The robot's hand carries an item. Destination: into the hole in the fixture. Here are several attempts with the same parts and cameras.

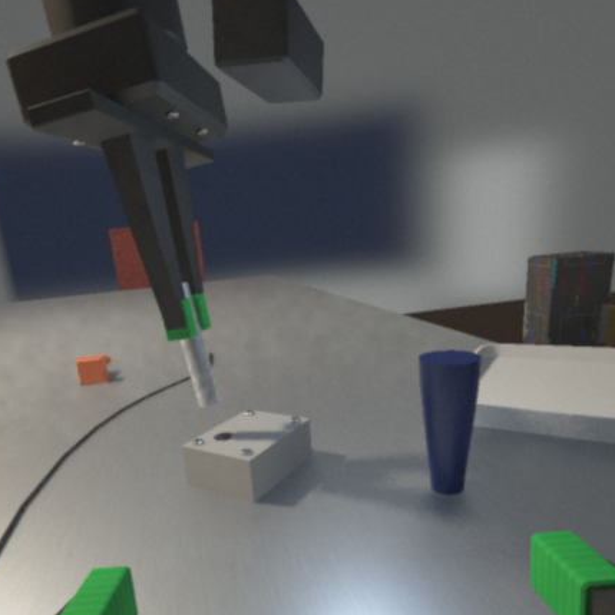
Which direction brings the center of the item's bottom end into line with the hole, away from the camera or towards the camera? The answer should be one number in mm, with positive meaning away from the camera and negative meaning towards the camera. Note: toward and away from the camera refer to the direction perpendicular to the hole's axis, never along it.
-4.1
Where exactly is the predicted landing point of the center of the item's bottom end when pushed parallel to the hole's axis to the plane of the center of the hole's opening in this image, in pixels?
[214, 434]

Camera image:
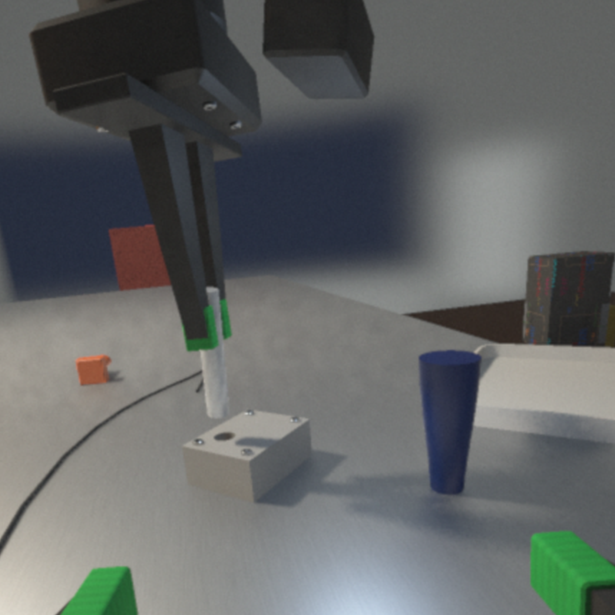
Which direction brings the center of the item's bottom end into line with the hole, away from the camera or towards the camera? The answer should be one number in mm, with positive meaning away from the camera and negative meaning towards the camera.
+4.5
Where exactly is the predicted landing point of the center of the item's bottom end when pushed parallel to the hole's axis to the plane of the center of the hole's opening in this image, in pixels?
[222, 440]

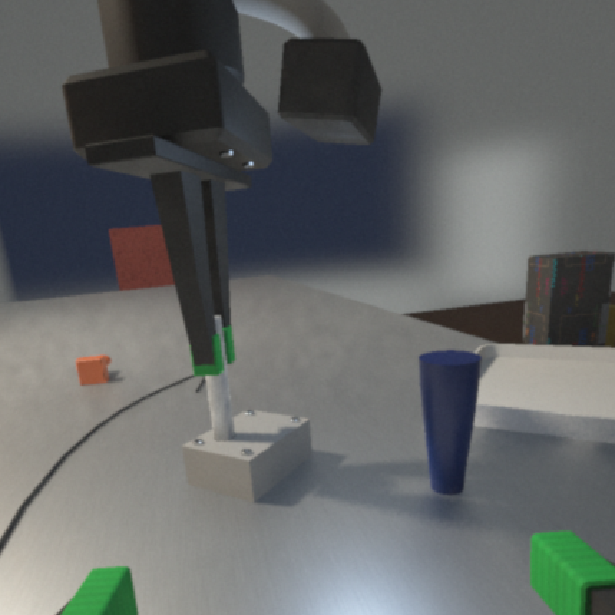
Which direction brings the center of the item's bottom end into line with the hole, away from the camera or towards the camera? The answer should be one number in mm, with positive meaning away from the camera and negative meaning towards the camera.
0.0
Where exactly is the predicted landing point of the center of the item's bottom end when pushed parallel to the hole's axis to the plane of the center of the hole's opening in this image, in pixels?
[224, 436]

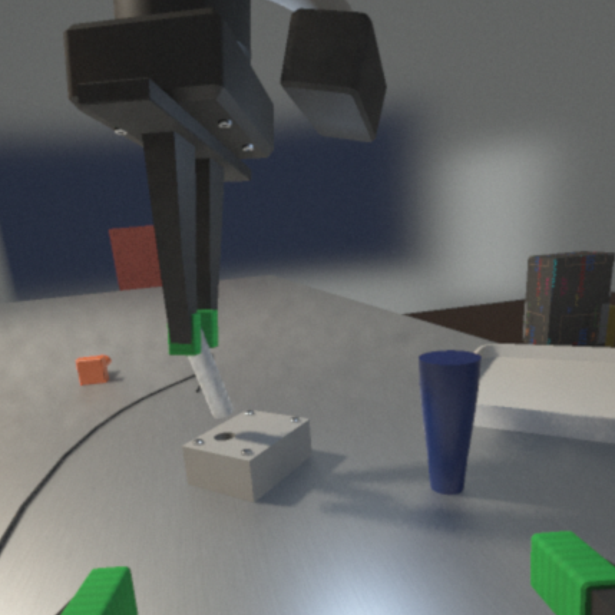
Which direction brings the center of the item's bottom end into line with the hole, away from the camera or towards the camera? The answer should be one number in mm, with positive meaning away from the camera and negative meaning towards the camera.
-2.0
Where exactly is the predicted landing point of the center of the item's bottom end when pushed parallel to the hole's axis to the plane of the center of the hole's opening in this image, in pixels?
[226, 434]

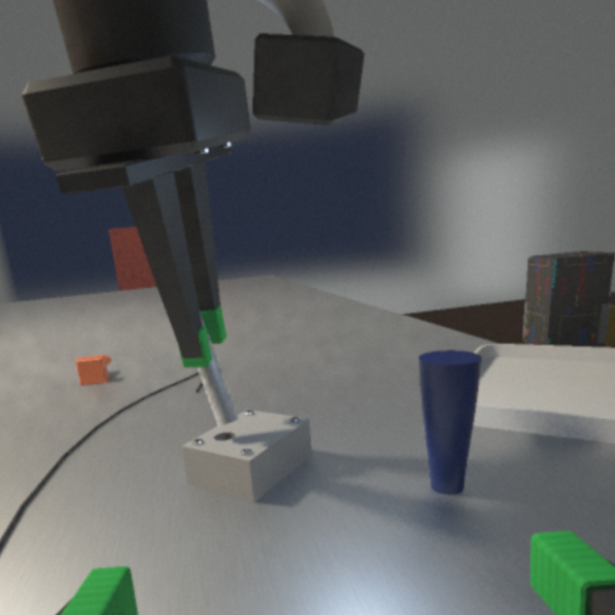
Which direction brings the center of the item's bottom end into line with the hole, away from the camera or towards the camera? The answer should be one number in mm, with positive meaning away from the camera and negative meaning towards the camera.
+4.7
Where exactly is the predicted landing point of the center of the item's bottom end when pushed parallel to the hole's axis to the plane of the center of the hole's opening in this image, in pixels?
[230, 439]

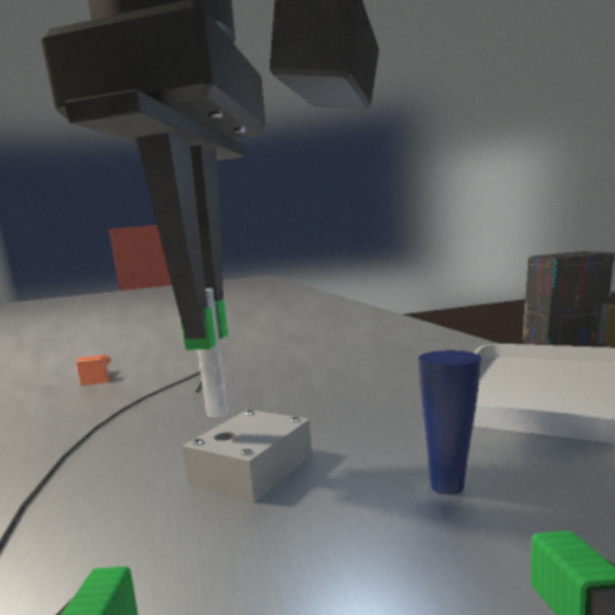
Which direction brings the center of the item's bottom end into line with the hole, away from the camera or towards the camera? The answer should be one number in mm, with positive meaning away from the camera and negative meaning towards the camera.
+0.7
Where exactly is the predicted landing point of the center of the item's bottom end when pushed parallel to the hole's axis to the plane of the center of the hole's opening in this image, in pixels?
[220, 437]

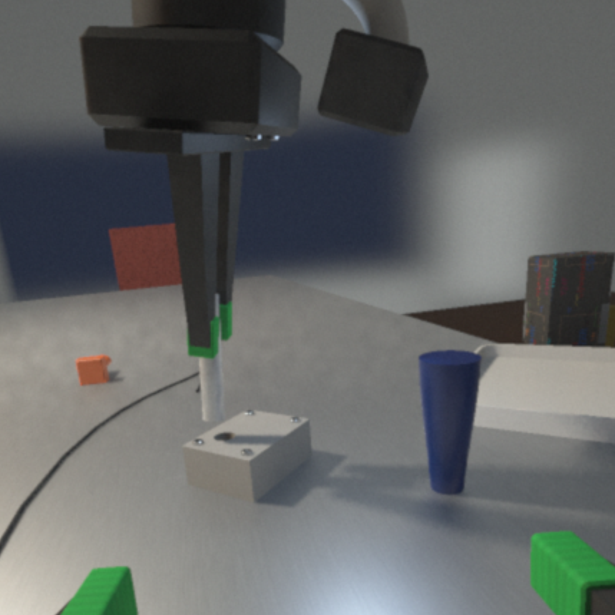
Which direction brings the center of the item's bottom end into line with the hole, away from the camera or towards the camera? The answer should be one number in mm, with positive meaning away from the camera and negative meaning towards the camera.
+1.6
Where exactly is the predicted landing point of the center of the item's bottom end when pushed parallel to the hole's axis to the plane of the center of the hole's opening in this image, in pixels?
[216, 438]
